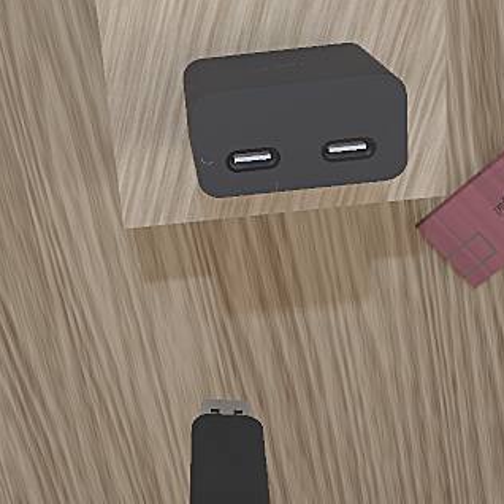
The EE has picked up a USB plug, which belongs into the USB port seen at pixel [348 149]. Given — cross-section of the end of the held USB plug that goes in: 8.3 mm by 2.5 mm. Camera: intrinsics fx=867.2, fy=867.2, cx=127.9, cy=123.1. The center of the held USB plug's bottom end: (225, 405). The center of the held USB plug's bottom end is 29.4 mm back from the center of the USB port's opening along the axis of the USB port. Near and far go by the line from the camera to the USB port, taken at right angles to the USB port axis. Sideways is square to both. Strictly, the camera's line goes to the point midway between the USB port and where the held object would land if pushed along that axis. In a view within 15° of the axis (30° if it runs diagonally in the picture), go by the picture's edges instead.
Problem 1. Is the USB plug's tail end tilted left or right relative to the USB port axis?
Left
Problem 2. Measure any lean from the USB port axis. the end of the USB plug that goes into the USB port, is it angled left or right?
right
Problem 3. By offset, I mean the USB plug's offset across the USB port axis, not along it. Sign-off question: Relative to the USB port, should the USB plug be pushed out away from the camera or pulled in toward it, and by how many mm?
In toward the camera, 22.3 mm
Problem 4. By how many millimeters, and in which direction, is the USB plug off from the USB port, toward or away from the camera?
22.3 mm away from the camera
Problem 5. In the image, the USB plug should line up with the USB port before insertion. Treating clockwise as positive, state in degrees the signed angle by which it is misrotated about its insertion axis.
+6.4°
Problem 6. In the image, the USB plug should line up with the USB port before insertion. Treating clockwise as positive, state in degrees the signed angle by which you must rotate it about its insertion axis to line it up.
-6.4°
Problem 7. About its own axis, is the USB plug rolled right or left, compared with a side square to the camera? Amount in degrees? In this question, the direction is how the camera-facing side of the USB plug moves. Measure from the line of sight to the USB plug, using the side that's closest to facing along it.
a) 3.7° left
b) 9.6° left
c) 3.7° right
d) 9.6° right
c
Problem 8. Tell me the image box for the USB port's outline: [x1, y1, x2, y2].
[325, 140, 372, 158]
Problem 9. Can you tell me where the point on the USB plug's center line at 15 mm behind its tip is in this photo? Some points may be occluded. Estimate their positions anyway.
(228, 468)
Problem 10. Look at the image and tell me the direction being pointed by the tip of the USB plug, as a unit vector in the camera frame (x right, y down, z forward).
[0.08, -0.31, 0.95]
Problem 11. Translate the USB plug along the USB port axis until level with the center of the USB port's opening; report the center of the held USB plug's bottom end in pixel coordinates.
(210, 314)
